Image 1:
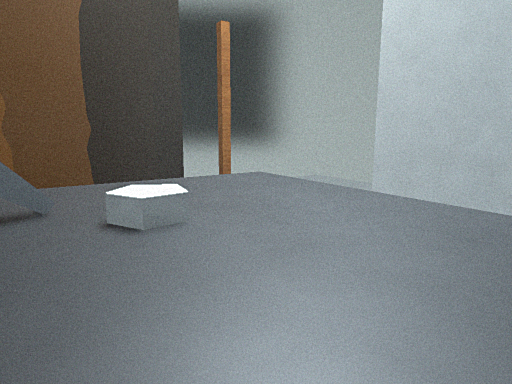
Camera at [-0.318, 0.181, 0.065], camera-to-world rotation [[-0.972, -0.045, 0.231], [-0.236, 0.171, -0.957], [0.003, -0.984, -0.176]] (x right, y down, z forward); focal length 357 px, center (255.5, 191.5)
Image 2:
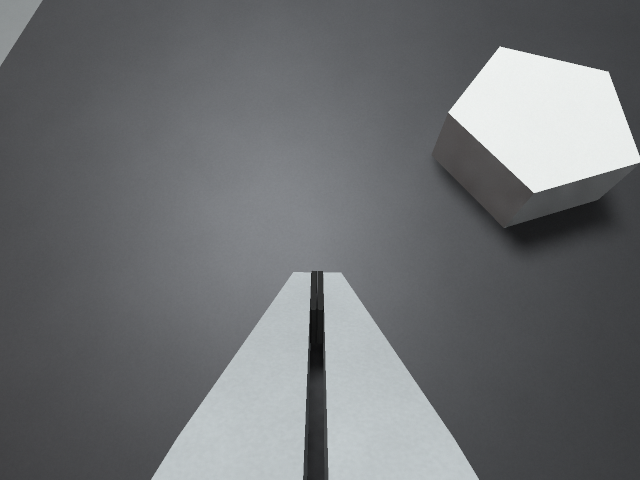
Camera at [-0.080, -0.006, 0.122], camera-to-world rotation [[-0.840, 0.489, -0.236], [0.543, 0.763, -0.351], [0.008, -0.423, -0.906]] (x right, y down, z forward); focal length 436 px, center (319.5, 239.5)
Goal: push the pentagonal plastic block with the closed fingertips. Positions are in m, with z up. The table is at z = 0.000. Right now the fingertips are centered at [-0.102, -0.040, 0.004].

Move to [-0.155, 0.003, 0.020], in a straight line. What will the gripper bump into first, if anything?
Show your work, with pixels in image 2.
Path of the gripper's tip: [317, 286] to [591, 298]
Height above the table: 0.004 m to 0.020 m
Nothing is in the way.
Answer: Nothing
